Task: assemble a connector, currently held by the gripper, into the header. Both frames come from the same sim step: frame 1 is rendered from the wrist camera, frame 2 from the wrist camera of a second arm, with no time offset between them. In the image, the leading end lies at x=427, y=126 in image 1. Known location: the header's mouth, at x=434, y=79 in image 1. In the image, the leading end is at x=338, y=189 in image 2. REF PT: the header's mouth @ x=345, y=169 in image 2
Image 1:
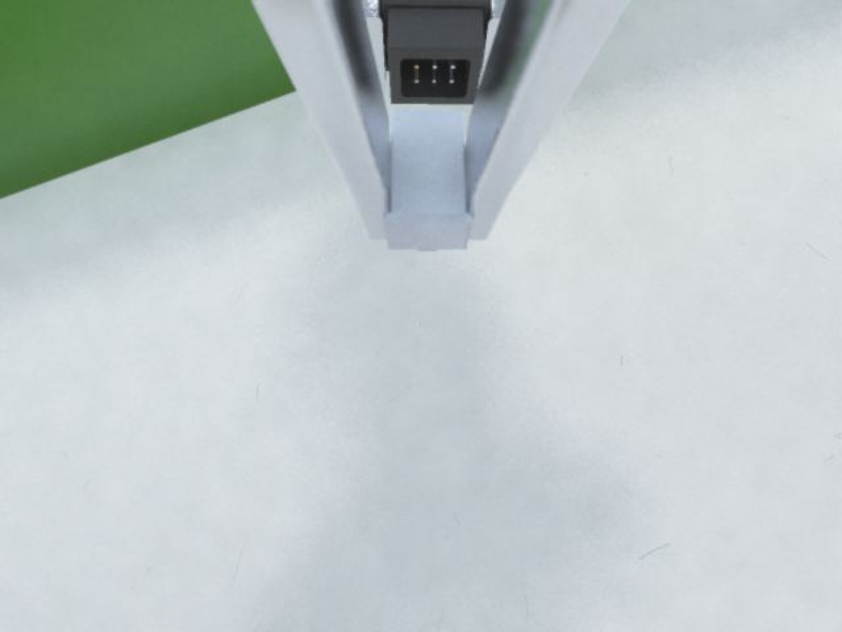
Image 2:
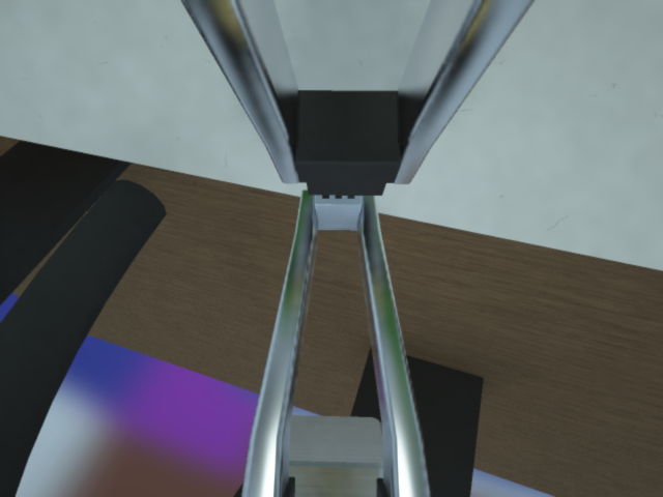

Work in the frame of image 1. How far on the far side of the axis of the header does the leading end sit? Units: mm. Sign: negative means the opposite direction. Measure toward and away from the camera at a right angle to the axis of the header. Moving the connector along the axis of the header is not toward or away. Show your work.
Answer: Image 1: leading end at x=427, y=126, header at x=434, y=79
Image 2: leading end at x=338, y=189, header at x=345, y=169
Let g be the gap along the axis, d the offset away from image 1's camera, and s the offset to the right in image 1
s ≈ -1.9 mm
In image 1 it looks 9.6 mm out along the axis: 0.7 g + 0.72 d + 0.01 s = 9.6
In image 2 it looks 6.7 mm out along the axis: 0.43 g - 0.9 d - 0.01 s = 6.7
Solving: g = 14.3 mm, d = -0.6 mm
Final answer: -0.6
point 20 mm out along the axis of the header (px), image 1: x=435, y=148
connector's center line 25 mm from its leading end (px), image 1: x=427, y=223
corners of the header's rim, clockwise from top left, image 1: x=399, y=58, x=471, y=59, x=466, y=97, x=400, y=97
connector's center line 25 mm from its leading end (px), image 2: x=337, y=213
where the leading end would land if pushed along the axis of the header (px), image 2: x=338, y=171
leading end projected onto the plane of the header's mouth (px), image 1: x=426, y=77
